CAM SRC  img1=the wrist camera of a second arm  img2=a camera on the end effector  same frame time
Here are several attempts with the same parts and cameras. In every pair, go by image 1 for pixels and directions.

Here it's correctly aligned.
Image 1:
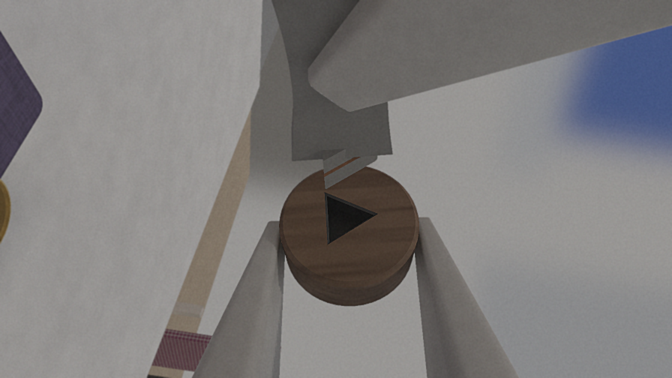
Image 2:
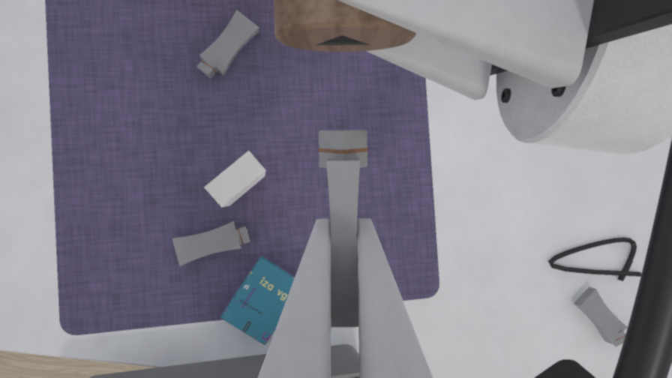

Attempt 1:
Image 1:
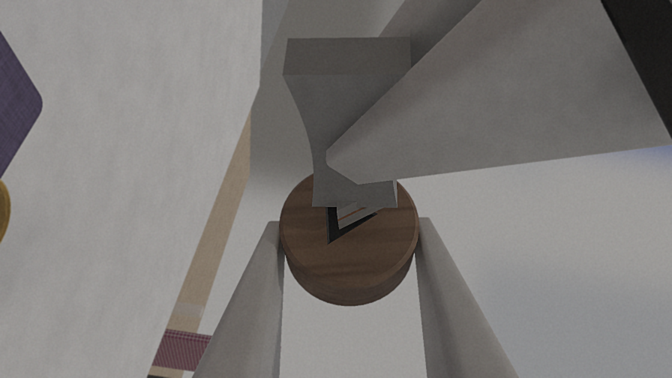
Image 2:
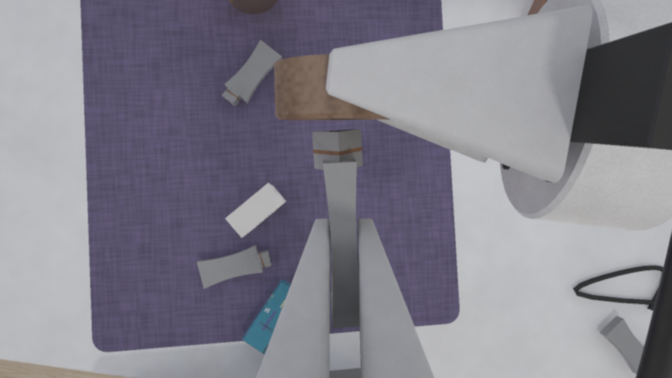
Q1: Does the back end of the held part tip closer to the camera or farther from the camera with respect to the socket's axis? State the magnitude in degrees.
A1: Closer, 3°
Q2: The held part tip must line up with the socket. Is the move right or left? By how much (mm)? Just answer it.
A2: Left, 3.5 mm
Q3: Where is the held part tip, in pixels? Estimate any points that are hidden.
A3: (355, 206)
